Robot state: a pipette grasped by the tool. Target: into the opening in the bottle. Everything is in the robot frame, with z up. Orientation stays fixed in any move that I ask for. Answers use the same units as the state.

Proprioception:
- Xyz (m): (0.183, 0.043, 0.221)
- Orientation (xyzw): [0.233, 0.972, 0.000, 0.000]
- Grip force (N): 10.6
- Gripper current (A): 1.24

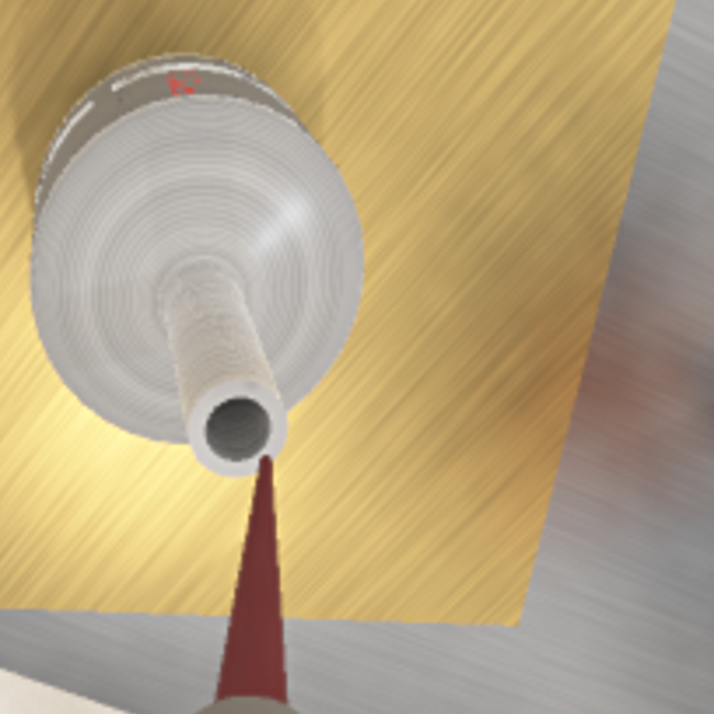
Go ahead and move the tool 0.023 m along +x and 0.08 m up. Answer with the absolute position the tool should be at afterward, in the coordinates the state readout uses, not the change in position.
(0.206, 0.043, 0.301)
